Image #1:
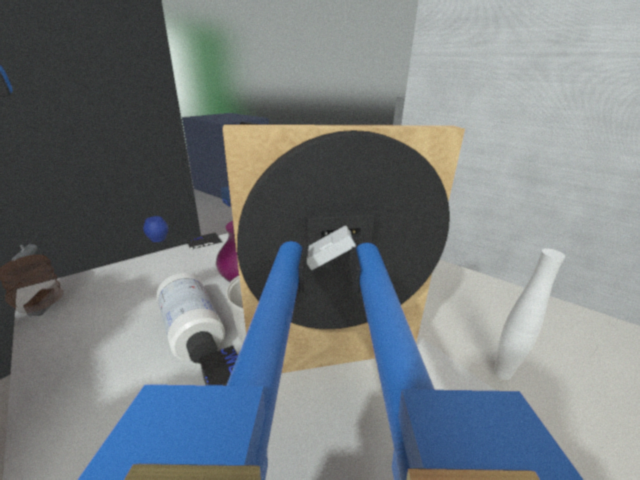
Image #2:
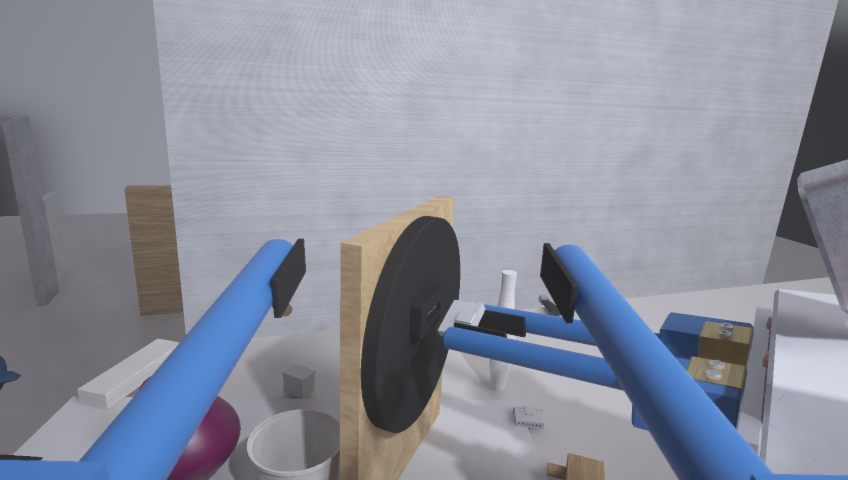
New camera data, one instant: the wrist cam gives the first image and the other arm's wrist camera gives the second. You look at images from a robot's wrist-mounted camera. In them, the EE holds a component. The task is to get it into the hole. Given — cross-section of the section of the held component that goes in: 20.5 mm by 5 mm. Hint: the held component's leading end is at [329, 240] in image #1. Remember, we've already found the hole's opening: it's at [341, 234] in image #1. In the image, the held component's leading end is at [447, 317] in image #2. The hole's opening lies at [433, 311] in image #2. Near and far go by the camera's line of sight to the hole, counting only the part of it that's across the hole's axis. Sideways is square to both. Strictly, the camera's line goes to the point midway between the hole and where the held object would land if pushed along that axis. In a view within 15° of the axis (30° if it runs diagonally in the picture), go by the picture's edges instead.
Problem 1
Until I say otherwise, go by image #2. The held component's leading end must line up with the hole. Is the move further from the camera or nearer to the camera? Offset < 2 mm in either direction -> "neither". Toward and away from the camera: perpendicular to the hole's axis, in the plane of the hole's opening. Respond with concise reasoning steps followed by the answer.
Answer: Image #2: leading end at [447, 317], hole at [433, 311]
Image #1: leading end at [329, 240], hole at [341, 234]
Let g be the gap along the axis, d the offset away from image #2's camera, and s the offset downward in image #2
s ≈ 1.3 mm
In image #2 it looks 7.5 mm out along the axis: 0.95 g + 0.31 d = 7.5
In image #1 it looks -6.1 mm across the axis (right is positive): 0.56 d - 0.83 s = -6.1
Solving: g = 10.8 mm, d = -9.0 mm
Final answer: Further
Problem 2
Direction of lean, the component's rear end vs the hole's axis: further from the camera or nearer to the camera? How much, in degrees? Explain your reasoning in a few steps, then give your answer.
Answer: Leading end at [447, 317]
10 mm back along its center line: [463, 320]
If it were straight, that would be at [465, 321]
The difference has a component of 1.3 px nearer to the camera
At about 0.48 px/mm, that's 1.3 / 0.48 = 2.7 mm
Its rear end leans asin(2.7 / 10) = 16° that way, so its leading end points further from the camera
Final answer: Nearer, 16 degrees
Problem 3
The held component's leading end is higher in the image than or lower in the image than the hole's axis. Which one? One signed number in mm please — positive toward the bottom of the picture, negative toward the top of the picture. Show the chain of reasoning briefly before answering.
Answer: Leading end at [447, 317], hole at [433, 311]
Gap along the axis ≈ 10.8 mm
Pushed straight in, it lands at [428, 313]
Its miss has a component of 2.4 px toward the bottom of the picture
Scale that way ≈ 1.88 px/mm
Offset = 2.4 / 1.88 = 1.3 mm
Final answer: 1.3
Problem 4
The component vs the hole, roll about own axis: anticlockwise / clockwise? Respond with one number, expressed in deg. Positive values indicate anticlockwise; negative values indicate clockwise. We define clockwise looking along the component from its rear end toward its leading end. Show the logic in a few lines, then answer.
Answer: Across its leading end, its midline runs from [438, 333] to [455, 302]
Matched to the hole, that would run from [436, 324] to [457, 310]
So it's rolled about 32° anticlockwise
Final answer: 32
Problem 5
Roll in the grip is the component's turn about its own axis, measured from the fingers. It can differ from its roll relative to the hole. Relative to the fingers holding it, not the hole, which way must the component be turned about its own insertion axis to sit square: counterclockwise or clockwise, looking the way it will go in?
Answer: Clockwise
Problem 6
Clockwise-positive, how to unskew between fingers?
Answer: +32°
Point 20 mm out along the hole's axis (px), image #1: [352, 253]
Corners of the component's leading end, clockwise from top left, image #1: [308, 246], [345, 225], [351, 233], [314, 254]
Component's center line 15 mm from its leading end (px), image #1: [330, 251]
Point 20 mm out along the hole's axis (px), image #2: [468, 319]
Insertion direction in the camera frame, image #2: [-0.92, -0.16, 0.36]
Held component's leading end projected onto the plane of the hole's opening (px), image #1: [324, 230]
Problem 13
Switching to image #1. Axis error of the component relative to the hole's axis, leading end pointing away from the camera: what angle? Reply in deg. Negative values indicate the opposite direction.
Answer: 13
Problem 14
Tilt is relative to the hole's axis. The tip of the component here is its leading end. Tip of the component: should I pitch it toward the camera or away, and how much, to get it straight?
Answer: Toward, 13°
